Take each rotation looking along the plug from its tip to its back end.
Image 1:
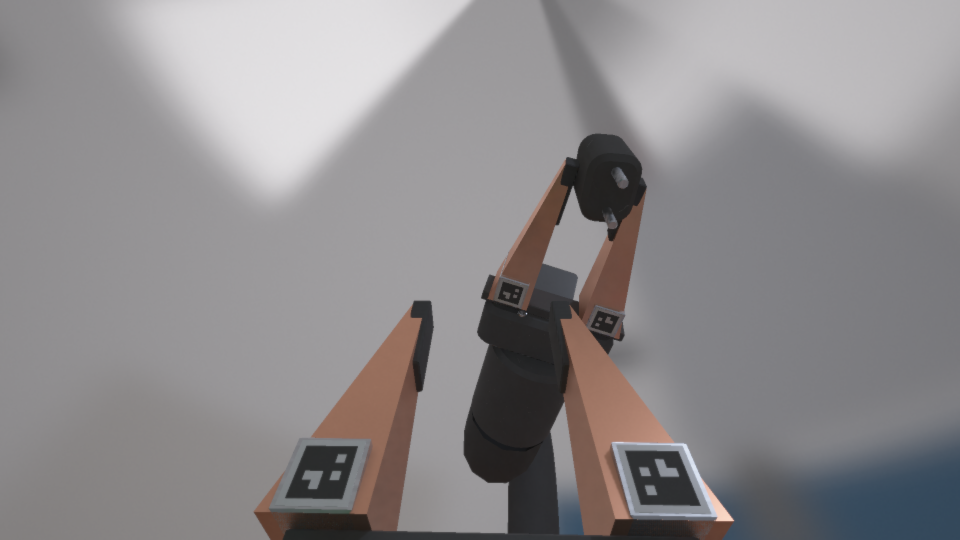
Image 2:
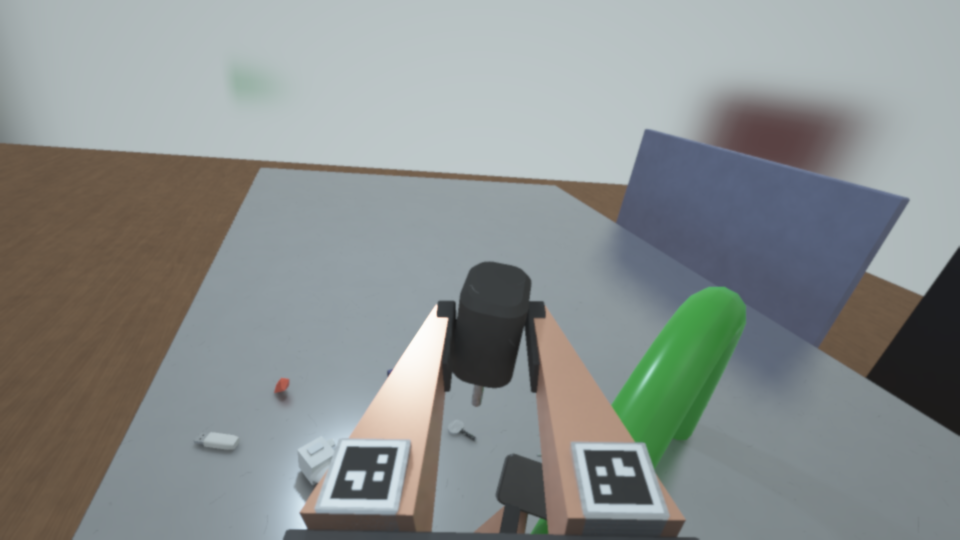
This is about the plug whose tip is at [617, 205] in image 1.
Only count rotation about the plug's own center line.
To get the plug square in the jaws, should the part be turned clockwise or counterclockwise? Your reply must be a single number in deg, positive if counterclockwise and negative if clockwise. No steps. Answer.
-8.8
